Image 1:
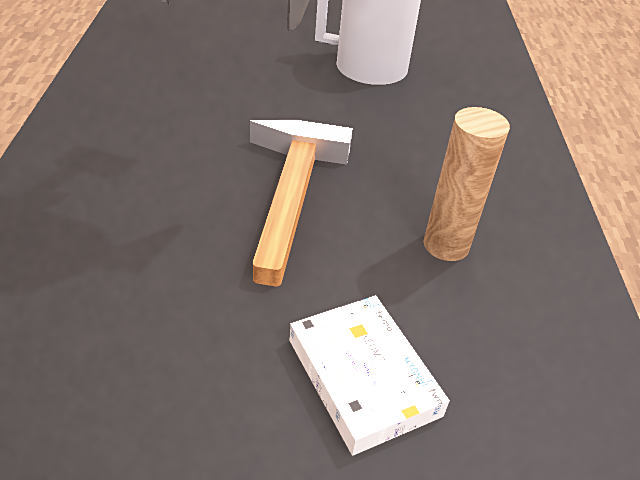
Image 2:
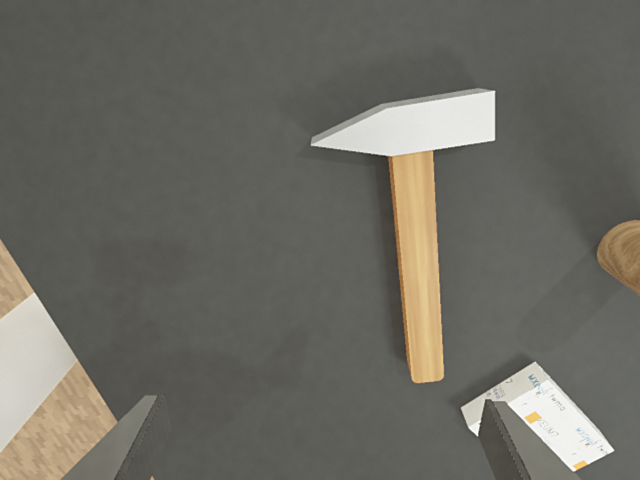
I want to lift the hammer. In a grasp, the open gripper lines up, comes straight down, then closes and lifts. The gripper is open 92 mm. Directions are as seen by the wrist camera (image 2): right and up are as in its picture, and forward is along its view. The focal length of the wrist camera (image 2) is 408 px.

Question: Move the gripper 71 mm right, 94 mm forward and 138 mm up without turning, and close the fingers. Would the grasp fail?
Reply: Yes

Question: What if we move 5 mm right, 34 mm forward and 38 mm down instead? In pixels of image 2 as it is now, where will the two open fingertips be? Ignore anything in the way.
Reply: (214, 473) and (456, 477)

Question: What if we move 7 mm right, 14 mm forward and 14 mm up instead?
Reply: (204, 351) and (484, 355)

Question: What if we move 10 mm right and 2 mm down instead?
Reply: (202, 418) and (514, 423)

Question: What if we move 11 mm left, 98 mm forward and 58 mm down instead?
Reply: (215, 441) and (387, 444)
